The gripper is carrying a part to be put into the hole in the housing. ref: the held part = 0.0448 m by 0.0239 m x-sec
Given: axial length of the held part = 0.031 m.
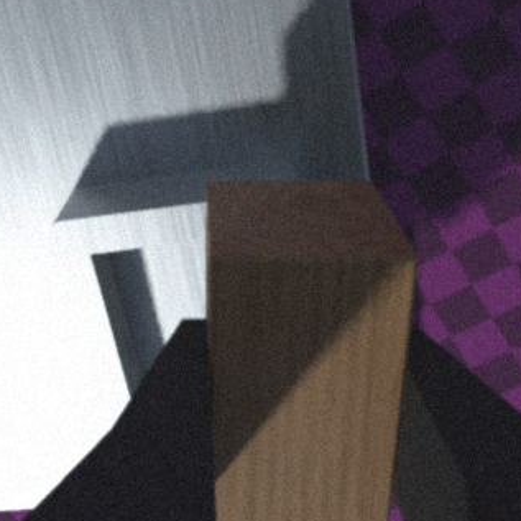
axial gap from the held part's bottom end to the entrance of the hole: 5.1 mm
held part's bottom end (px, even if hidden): (281, 318)
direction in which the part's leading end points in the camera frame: [0.00, -0.41, 0.91]
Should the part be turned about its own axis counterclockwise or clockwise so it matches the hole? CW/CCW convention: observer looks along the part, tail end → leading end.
counterclockwise
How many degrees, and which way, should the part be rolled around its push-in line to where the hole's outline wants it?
11° counterclockwise.
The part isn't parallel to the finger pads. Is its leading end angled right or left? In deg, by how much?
0 degrees
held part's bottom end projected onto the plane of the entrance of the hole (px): (283, 302)
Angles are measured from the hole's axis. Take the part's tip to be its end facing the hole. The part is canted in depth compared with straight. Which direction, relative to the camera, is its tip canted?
Away from the camera
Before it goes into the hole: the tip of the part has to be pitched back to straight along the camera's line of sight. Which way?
Toward the lens
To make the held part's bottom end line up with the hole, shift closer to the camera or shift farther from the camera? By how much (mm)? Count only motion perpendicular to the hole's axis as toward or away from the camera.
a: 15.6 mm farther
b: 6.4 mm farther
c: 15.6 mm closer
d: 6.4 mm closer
a
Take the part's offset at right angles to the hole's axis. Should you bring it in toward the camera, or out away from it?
Out away from it
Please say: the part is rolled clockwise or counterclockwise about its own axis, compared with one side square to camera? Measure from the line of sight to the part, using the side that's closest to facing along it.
clockwise
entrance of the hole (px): (200, 369)
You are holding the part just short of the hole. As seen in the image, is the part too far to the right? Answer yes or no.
Yes
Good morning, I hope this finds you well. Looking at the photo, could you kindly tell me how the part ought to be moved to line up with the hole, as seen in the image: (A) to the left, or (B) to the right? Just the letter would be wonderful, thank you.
A
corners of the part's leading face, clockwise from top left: (209, 182), (366, 182), (345, 437), (206, 437)
